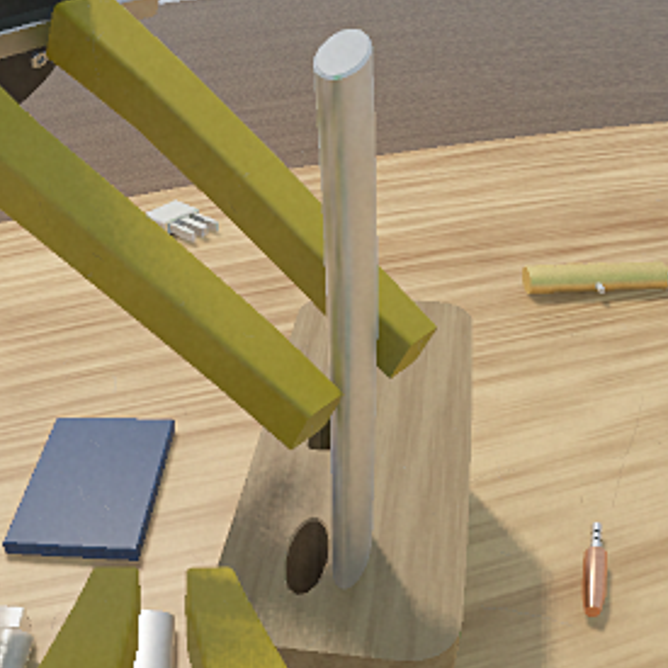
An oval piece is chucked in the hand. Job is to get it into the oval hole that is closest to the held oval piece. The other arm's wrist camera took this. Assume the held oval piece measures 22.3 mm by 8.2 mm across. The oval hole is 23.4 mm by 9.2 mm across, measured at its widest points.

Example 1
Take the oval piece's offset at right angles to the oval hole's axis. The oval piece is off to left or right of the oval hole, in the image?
Right
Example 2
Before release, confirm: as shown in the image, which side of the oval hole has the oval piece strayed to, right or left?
Right
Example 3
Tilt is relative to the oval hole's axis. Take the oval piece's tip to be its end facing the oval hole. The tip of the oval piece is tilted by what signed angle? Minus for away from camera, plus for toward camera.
-4°
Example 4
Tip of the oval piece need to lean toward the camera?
Yes
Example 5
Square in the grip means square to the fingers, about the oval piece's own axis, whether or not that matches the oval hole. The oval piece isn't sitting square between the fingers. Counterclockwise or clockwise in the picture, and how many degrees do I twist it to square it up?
Clockwise, 29°
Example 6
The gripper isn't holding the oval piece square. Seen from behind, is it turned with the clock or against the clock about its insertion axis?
It's turned against the clock.
